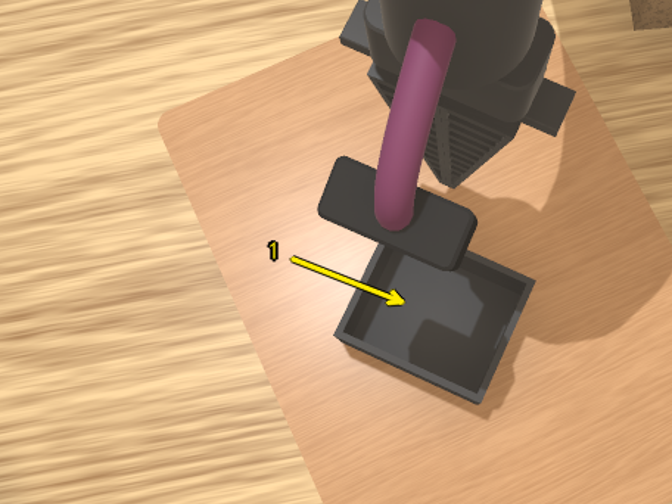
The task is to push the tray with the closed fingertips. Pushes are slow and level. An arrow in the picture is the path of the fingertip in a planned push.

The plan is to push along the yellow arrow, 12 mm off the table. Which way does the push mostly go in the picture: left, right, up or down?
right

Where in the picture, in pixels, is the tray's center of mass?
[435, 314]

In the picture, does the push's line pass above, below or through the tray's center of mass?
Through it

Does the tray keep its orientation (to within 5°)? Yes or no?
Yes
